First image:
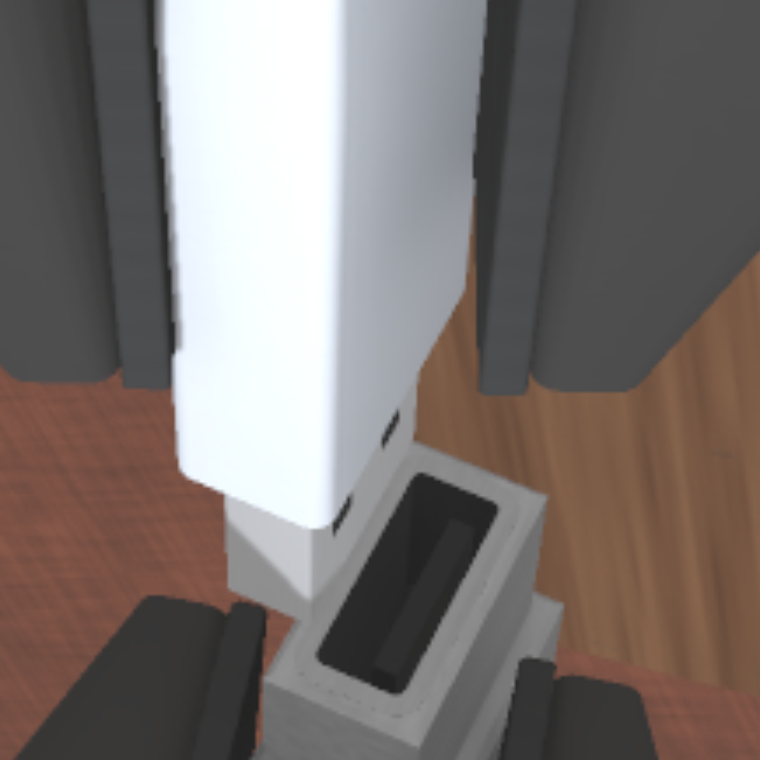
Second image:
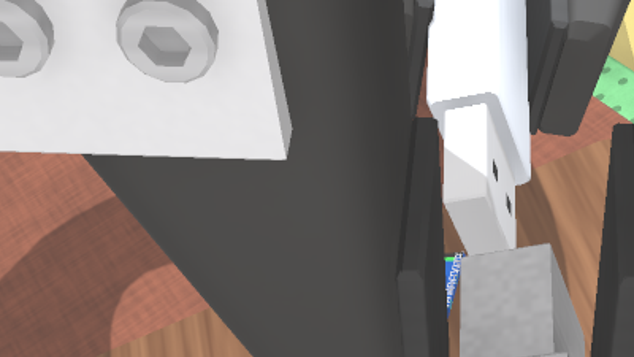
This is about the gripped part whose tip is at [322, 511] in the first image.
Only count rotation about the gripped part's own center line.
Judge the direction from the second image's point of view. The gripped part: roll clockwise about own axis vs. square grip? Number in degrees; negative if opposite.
-25
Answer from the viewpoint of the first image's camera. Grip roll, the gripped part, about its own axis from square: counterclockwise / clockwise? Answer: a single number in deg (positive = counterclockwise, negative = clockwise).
-25
